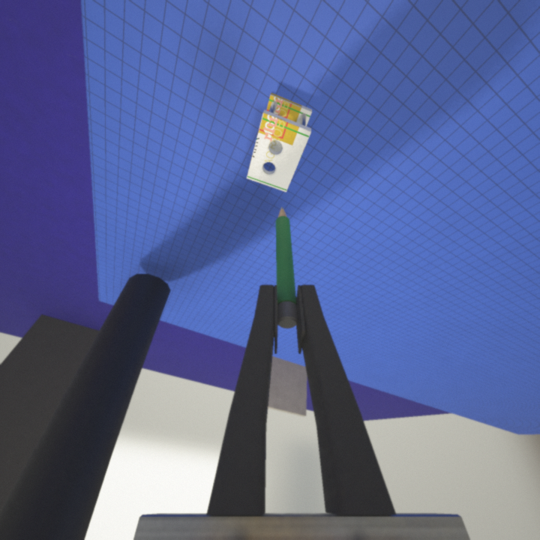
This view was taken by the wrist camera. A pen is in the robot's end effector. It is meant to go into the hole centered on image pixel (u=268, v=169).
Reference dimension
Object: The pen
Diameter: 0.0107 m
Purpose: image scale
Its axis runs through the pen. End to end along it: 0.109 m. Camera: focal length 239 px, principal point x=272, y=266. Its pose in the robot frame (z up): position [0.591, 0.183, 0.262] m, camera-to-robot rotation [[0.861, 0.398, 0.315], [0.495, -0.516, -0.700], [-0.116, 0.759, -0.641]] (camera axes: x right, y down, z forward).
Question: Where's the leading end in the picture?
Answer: x=282, y=207
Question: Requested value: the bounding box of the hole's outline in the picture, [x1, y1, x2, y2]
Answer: [262, 162, 275, 175]
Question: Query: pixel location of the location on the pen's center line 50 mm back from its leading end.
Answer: x=283, y=246
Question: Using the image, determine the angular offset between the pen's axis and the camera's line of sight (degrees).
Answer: 31°
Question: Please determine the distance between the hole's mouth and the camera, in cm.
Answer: 22.5 cm
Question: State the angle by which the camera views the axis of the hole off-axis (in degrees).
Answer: 29°
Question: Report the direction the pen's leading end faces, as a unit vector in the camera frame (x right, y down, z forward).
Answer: [0.00, -0.71, 0.71]
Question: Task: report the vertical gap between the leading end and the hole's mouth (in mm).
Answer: 33.4 mm
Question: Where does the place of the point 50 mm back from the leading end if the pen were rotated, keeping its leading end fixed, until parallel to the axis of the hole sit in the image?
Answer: x=275, y=250
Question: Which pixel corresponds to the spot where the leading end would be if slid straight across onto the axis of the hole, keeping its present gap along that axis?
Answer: x=263, y=190
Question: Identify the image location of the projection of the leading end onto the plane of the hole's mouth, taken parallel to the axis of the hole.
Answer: x=285, y=185
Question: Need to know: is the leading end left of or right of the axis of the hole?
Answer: right
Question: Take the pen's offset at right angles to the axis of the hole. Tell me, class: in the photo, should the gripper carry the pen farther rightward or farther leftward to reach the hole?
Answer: It should carry it farther leftward.
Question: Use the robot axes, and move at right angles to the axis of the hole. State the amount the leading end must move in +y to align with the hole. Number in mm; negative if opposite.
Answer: +5.4
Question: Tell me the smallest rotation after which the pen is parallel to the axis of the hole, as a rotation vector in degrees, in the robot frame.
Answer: [7, -3, 0]
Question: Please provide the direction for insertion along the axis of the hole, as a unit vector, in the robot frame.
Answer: [0.00, 0.00, -1.00]
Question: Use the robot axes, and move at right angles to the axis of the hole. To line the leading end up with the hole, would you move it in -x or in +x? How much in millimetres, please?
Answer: -x, 20.4 mm
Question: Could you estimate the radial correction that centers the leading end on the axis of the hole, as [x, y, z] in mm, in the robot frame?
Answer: [-20.4, 5.4, 0.0]
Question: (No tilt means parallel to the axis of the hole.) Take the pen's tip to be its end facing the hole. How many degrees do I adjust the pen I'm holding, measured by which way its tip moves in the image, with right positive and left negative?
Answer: 6°
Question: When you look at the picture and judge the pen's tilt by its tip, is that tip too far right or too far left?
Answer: The tip is too far left.
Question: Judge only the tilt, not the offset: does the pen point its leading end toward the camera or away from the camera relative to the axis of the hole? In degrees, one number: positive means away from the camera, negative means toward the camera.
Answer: +6
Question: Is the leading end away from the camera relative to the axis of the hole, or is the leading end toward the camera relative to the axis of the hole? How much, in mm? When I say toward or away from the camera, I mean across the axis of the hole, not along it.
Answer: away, 12.2 mm
